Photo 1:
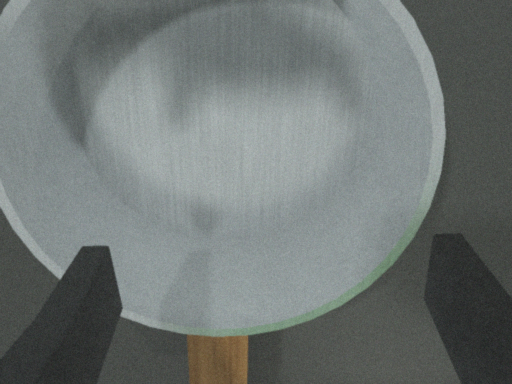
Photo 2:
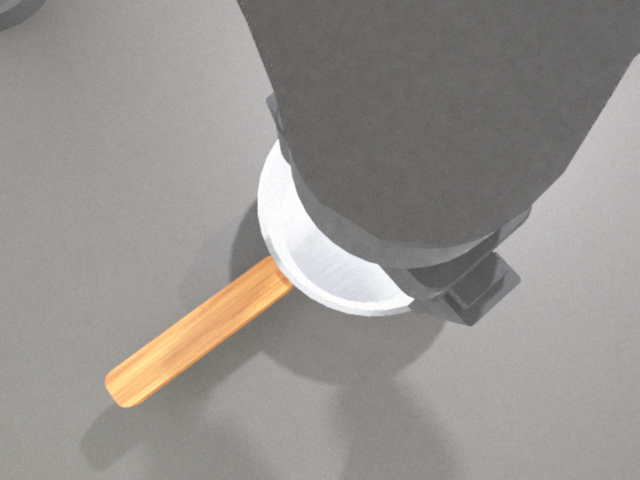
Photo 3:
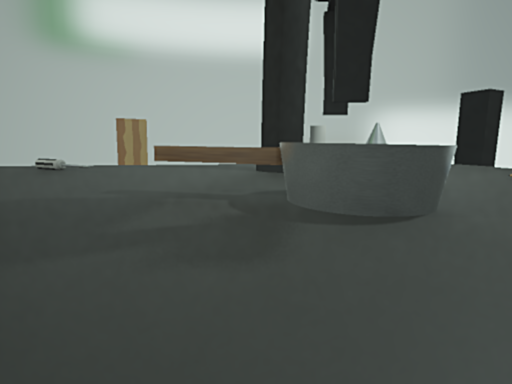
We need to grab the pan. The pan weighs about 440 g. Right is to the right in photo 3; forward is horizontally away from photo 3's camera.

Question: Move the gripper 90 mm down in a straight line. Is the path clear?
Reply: No.
